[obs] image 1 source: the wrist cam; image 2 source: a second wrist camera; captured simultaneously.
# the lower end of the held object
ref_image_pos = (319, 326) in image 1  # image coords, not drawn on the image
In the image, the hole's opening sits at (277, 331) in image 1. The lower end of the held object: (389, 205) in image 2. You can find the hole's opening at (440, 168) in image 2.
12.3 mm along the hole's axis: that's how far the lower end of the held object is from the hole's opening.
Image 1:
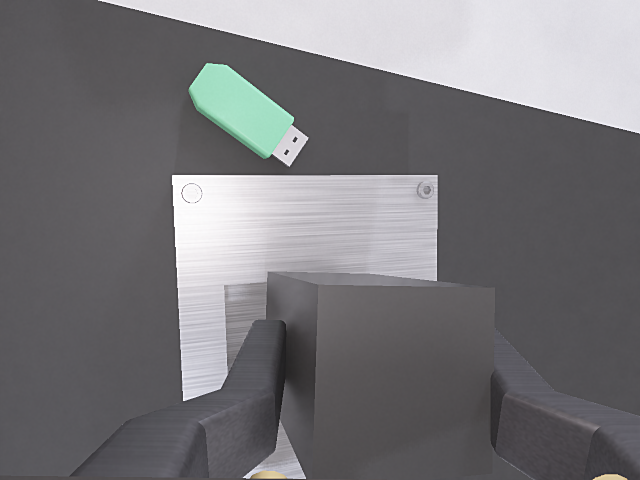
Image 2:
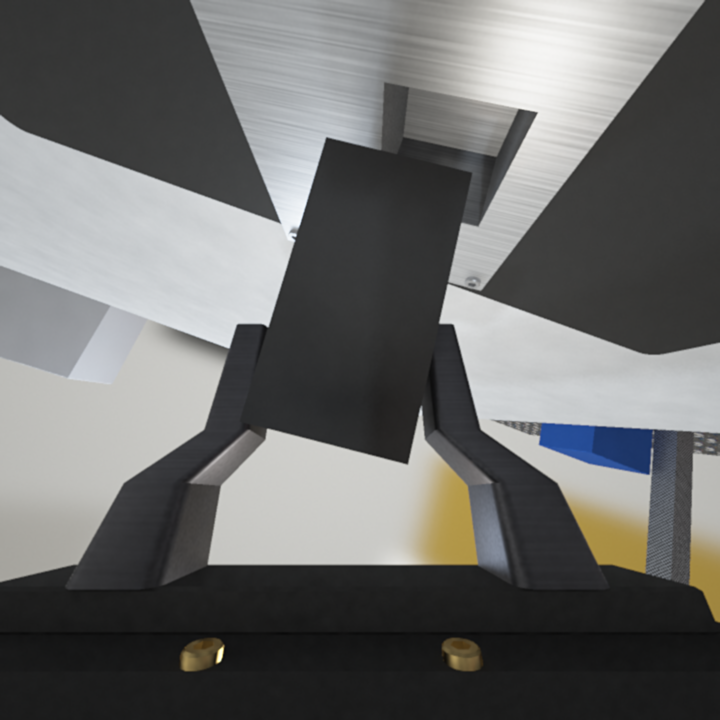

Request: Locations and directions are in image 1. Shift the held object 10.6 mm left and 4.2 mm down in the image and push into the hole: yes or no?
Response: No. Swing the held object's back end 4° right and 6° down in the image, pivoting on its tip. Roll it 5° counterclockwise, as seen from its back end. Then make that move, and push it straight in.
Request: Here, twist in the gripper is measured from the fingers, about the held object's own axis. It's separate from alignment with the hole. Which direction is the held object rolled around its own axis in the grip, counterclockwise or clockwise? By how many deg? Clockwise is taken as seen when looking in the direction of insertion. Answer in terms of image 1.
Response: Clockwise, 1°
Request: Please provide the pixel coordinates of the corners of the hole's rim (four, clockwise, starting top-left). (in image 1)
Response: (224, 285), (325, 277), (327, 374), (228, 388)
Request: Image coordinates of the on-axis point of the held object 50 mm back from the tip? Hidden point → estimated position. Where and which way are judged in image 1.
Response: (377, 363)
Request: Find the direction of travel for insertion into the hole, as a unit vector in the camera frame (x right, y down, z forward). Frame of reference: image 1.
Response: [-0.31, -0.08, 0.95]
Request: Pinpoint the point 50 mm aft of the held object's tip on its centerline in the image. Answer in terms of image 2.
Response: (345, 374)
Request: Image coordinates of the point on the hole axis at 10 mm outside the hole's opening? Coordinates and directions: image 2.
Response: (431, 196)
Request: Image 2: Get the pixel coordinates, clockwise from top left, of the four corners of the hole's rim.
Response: (384, 82), (538, 111), (478, 226), (378, 202)
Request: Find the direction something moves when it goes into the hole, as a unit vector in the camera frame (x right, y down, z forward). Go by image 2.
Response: [0.31, -0.92, 0.24]
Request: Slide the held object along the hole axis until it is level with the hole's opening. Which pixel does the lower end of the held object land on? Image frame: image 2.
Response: (401, 172)
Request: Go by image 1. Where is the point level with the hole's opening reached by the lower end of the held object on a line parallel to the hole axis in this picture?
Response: (308, 317)
